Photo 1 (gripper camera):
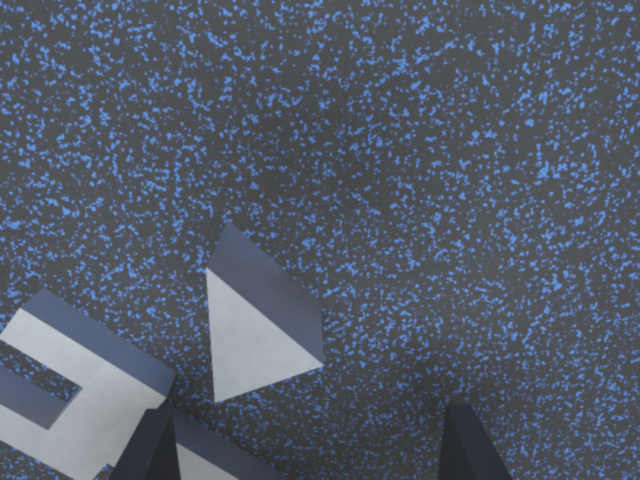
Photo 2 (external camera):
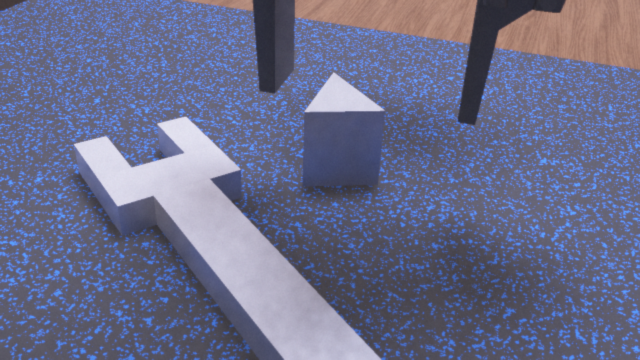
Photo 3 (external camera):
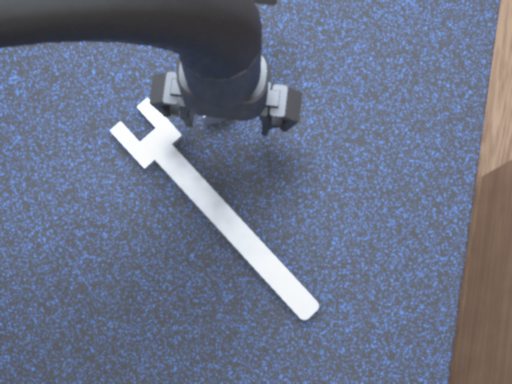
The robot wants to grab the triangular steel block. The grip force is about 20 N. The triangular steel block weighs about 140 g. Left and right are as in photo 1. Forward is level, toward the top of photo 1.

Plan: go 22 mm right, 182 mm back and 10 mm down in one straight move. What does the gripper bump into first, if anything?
Nothing
